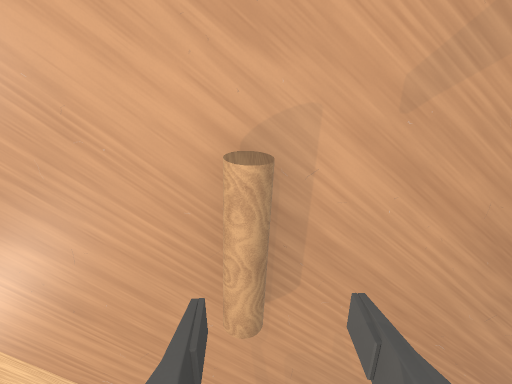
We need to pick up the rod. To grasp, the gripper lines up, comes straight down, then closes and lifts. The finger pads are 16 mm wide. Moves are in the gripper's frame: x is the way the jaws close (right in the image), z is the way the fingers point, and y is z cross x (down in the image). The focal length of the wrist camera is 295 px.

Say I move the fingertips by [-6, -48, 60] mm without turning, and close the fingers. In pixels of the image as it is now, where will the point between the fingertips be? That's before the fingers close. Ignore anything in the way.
[253, 136]

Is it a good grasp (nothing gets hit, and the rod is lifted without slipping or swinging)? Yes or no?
No

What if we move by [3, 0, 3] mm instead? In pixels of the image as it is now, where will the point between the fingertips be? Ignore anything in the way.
[287, 306]

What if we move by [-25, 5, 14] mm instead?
[209, 296]
